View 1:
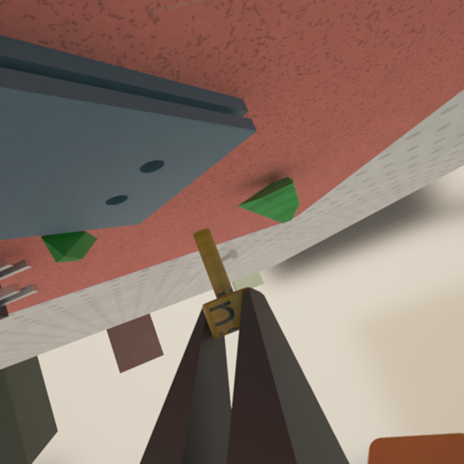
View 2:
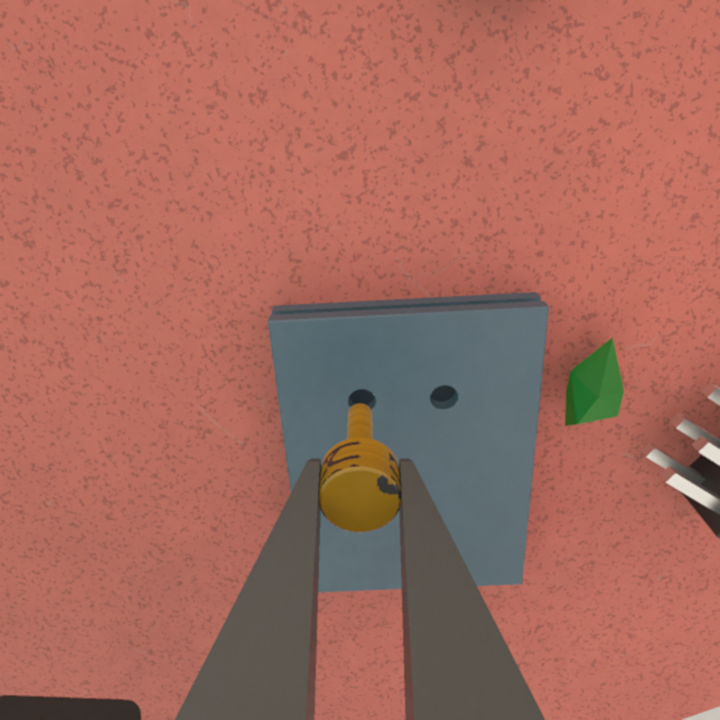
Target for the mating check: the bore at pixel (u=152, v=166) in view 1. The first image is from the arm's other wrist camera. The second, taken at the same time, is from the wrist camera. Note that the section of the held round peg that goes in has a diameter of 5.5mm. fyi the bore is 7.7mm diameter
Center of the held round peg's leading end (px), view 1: (201, 231)
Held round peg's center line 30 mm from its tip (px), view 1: (236, 325)
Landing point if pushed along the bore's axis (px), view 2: (360, 370)
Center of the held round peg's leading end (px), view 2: (360, 414)
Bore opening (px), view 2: (361, 401)
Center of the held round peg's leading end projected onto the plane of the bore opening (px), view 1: (176, 167)
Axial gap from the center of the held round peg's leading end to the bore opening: 22.4 mm
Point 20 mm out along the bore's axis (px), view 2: (362, 442)
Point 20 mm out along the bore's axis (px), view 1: (174, 227)

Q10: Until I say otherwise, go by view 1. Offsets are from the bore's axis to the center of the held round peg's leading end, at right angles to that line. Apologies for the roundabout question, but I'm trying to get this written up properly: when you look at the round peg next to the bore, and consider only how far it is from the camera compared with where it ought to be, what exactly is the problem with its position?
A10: It's too far from the camera

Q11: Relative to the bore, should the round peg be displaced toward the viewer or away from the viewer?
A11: Toward the viewer

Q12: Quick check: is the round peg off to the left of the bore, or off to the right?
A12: It's off to the right.

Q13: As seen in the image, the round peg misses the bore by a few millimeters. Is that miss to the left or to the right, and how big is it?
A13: To the right, 6.9 mm
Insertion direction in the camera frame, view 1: [-0.36, -0.91, 0.18]
